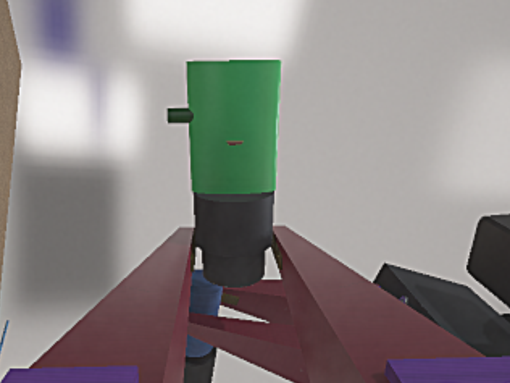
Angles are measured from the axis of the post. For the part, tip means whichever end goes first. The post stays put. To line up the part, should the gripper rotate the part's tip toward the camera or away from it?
Rotate the tip 3° away from the camera.
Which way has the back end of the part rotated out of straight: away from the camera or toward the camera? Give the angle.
Away from the camera, 3°
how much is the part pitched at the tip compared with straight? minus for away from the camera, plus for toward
+3°
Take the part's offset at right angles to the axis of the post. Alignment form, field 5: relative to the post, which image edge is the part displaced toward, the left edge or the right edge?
Right edge
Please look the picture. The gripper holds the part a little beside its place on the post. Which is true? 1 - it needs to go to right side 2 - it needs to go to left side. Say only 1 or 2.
2
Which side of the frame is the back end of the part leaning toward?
Left
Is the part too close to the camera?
Yes.
